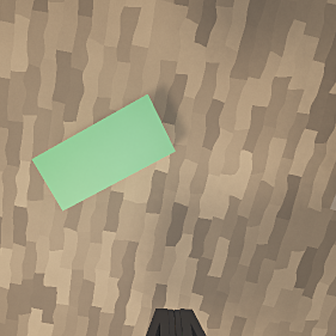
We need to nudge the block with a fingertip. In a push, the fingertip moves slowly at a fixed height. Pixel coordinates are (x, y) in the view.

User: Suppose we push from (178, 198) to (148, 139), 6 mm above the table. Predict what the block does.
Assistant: It slides, and turns counterclockwise by about 25° (seen from above).

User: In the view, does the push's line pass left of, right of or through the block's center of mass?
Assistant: Right of it

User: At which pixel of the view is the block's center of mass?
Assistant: (107, 154)

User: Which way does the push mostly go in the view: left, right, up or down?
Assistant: up
